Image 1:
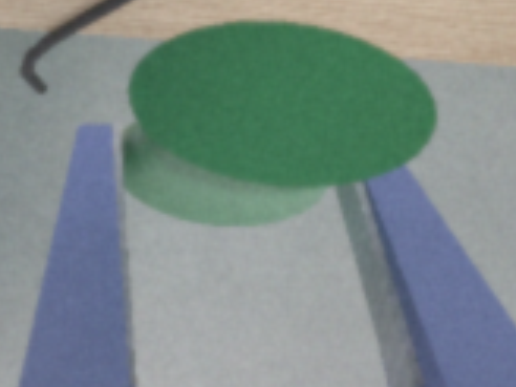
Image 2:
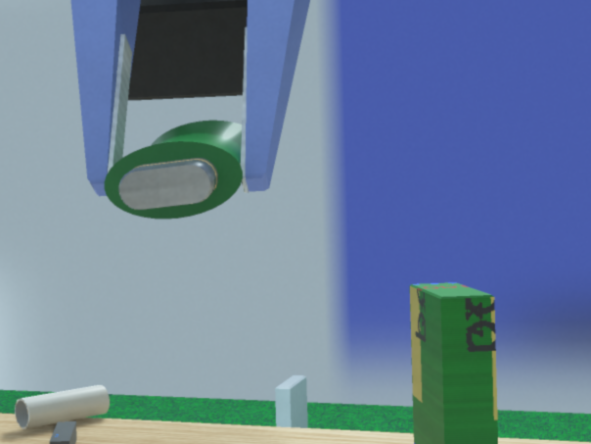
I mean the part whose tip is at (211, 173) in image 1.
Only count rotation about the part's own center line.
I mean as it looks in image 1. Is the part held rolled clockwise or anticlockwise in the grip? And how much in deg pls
clockwise, 5.0 degrees
